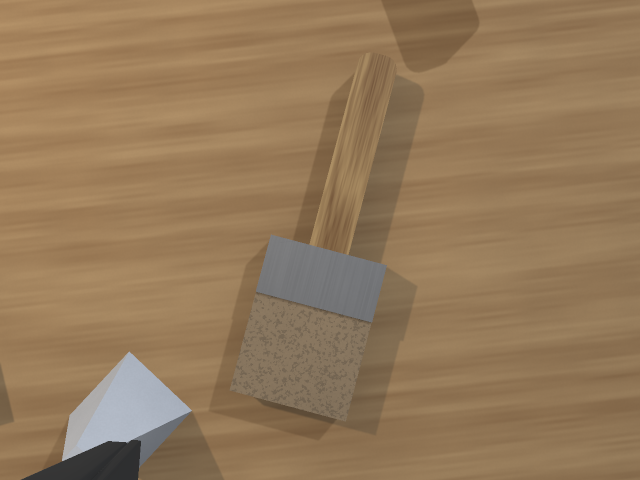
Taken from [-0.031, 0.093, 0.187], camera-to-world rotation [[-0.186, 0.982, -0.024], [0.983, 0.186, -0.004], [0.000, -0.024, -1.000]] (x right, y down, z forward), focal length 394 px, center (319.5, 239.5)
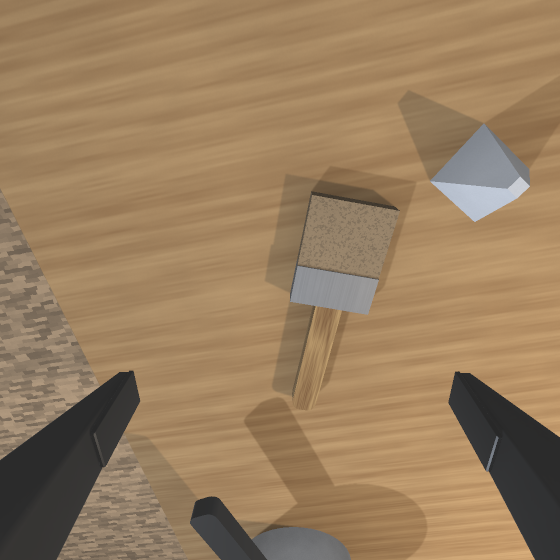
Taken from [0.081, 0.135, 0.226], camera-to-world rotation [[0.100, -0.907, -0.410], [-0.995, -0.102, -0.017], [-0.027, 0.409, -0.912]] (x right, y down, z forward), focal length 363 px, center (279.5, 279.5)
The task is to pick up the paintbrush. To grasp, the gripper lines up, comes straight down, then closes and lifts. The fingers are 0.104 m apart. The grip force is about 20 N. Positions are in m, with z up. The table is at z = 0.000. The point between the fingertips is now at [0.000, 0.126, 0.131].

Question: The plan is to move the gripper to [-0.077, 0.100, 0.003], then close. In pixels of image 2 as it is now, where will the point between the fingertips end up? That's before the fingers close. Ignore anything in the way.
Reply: [314, 354]

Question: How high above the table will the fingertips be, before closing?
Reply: 0.003 m

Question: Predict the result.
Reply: It's held firmly, and lifts cleanly.
